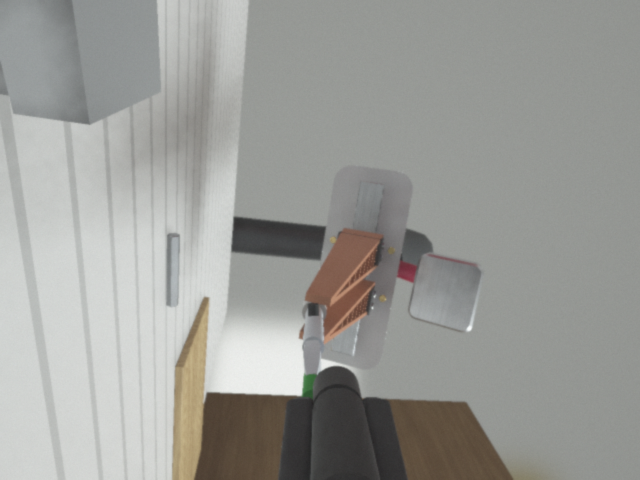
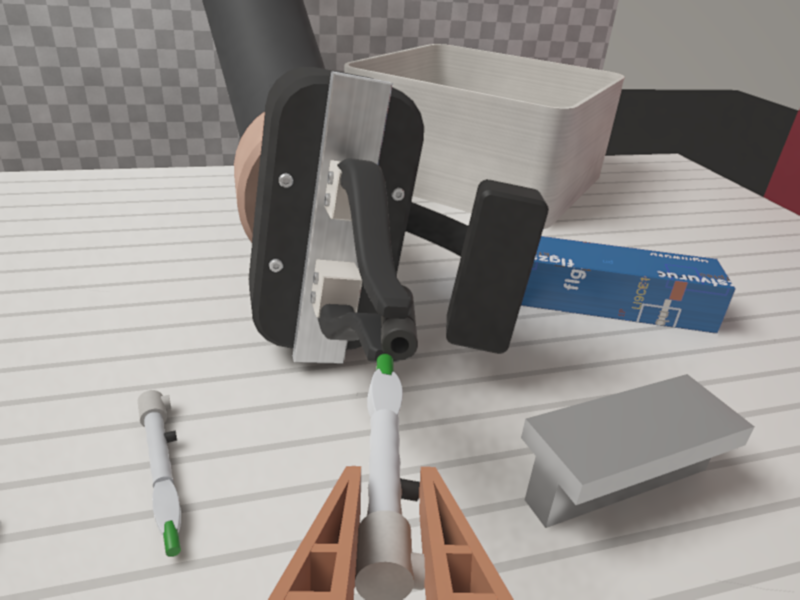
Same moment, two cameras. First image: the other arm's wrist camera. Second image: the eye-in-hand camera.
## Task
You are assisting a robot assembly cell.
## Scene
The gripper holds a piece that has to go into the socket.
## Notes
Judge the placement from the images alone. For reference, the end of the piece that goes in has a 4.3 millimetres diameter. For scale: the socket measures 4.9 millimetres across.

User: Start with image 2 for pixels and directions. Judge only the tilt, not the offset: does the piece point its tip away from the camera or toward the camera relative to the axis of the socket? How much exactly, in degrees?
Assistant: 0°
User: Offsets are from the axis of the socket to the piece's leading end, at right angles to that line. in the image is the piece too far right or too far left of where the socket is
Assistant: too far left
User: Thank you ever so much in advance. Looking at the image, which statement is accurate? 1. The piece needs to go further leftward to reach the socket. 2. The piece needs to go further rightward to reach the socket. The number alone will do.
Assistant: 2
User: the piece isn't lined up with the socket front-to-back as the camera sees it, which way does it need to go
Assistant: forward, toward the camera
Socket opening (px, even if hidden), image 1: (336, 386)
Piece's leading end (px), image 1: (311, 399)
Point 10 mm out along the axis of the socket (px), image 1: (333, 365)
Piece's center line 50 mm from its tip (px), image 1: (314, 321)
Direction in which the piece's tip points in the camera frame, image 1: [0.01, 0.11, -0.99]
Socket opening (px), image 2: (399, 345)
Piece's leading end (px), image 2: (385, 361)
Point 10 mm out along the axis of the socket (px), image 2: (400, 364)
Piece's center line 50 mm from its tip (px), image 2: (384, 491)
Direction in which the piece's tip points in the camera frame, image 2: [-0.02, -0.40, 0.91]
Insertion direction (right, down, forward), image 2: [-0.02, -0.40, 0.91]
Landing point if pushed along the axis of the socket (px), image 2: (385, 360)
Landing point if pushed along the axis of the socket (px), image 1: (311, 399)
